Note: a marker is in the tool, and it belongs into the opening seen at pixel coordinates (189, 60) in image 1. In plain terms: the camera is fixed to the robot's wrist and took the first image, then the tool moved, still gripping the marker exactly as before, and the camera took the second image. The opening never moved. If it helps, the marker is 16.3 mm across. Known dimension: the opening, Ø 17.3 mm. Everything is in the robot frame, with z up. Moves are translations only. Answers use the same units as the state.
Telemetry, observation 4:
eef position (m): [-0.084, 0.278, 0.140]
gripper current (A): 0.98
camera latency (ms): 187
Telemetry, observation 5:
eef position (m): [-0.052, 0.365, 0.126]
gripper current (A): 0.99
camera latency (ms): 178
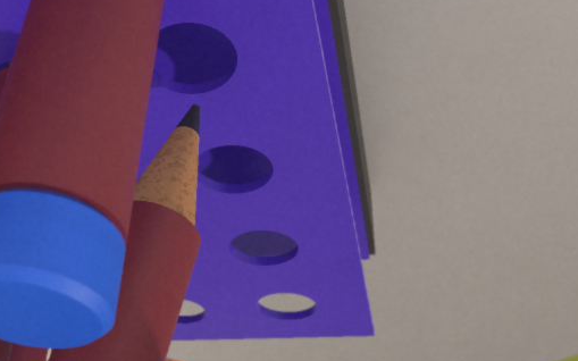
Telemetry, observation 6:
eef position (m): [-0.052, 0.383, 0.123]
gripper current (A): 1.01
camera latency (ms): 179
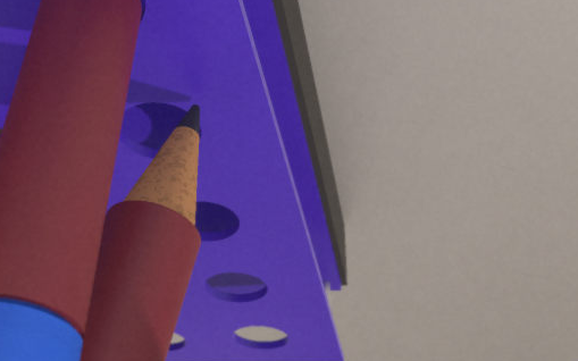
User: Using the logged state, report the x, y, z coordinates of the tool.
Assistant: [-0.052, 0.383, 0.123]
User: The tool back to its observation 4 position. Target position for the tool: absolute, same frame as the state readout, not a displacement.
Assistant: [-0.084, 0.278, 0.140]
